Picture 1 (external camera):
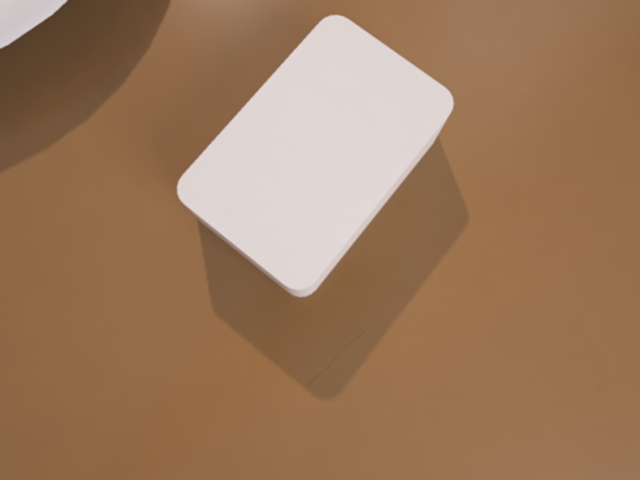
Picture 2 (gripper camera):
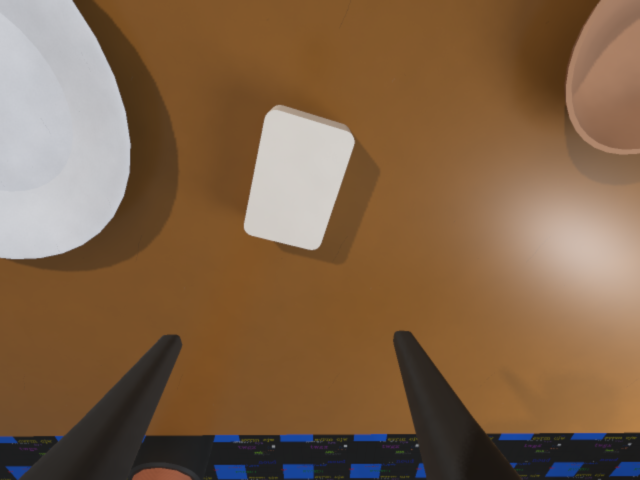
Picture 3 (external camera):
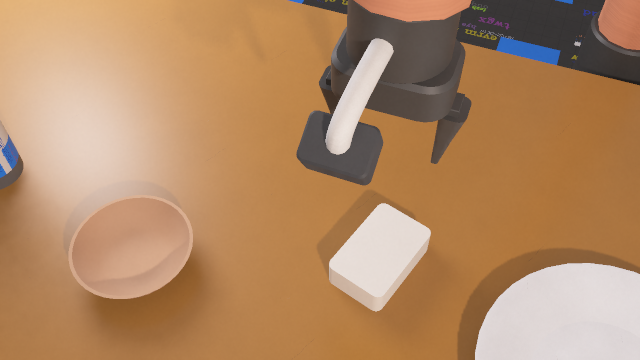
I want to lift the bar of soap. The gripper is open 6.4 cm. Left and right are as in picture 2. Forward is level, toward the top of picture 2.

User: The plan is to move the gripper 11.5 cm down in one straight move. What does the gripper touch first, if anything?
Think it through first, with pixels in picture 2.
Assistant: Path of the gripper's tip: (287, 339) to (302, 198)
Height above the table: 15.2 cm to 3.7 cm
Nothing is in the way.
Answer: Nothing

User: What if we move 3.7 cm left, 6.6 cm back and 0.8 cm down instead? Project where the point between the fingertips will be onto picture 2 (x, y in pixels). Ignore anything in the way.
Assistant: (208, 439)

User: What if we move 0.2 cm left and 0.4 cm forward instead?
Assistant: (279, 329)

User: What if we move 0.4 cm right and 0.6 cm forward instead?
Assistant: (301, 323)

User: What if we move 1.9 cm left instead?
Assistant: (225, 339)
